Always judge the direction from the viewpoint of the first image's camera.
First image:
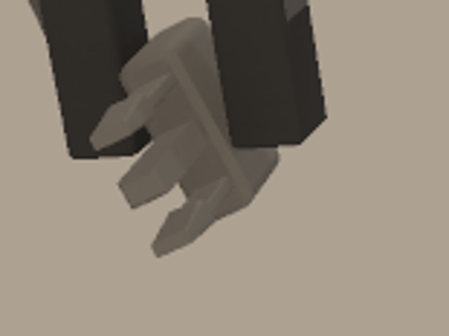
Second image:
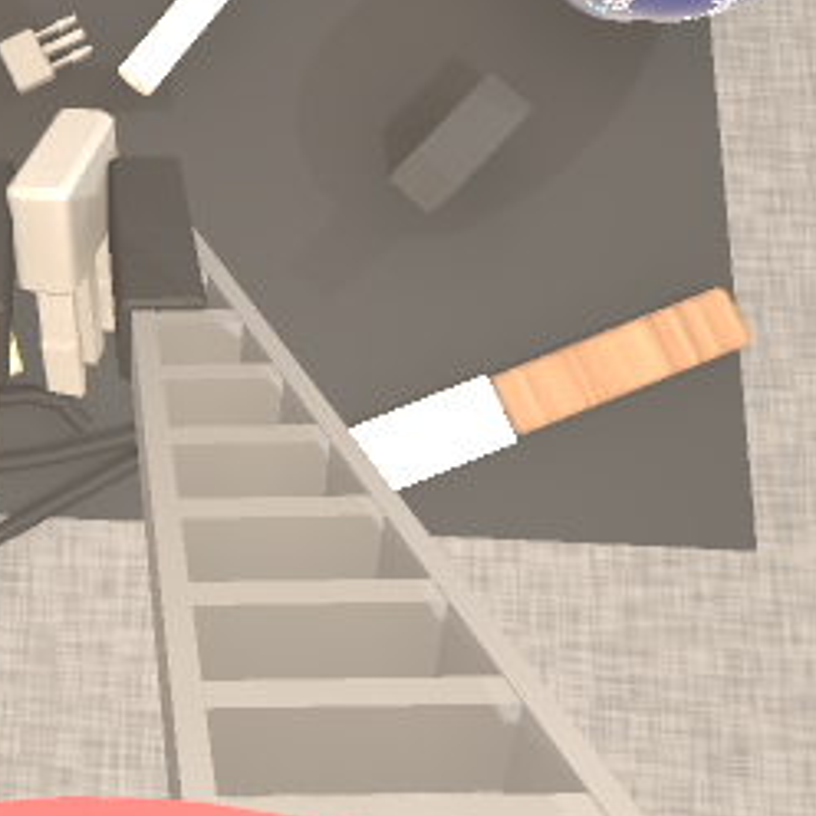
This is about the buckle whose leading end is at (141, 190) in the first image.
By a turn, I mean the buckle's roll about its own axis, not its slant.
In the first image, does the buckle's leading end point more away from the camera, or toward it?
toward
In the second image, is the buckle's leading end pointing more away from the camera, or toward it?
away
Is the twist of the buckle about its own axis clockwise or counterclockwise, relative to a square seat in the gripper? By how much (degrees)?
counterclockwise, 19°
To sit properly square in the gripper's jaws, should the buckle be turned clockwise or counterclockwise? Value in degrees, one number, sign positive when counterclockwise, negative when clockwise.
-19
